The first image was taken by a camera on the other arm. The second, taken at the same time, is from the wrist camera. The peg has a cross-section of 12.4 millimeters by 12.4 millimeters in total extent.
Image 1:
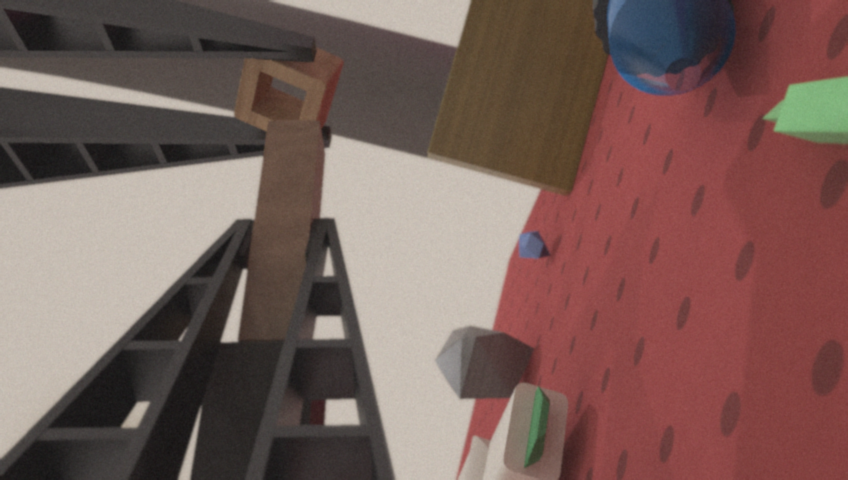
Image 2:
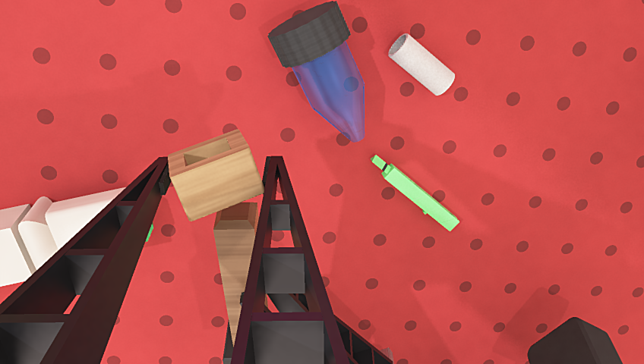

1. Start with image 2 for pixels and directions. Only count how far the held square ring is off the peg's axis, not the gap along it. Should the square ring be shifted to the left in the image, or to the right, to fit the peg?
It should be shifted to the right.
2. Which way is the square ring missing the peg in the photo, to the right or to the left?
It's missing it to the left.
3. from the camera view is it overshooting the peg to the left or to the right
to the left
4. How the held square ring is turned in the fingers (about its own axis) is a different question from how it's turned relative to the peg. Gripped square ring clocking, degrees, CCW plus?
+16°
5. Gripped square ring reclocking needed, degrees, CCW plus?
-16°
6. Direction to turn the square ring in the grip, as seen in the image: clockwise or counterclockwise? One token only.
clockwise
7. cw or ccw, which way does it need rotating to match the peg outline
cw
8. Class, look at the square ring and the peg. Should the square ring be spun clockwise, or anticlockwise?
clockwise
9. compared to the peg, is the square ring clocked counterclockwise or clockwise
counterclockwise
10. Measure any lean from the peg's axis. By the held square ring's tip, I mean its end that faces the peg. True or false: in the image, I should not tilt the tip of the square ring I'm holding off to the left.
False
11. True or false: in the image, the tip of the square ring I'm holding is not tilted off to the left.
True
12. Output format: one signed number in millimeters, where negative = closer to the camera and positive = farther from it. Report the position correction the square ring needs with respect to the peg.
5.9
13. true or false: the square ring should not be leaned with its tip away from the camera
false
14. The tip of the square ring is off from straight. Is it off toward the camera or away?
toward
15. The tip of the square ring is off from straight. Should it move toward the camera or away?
away
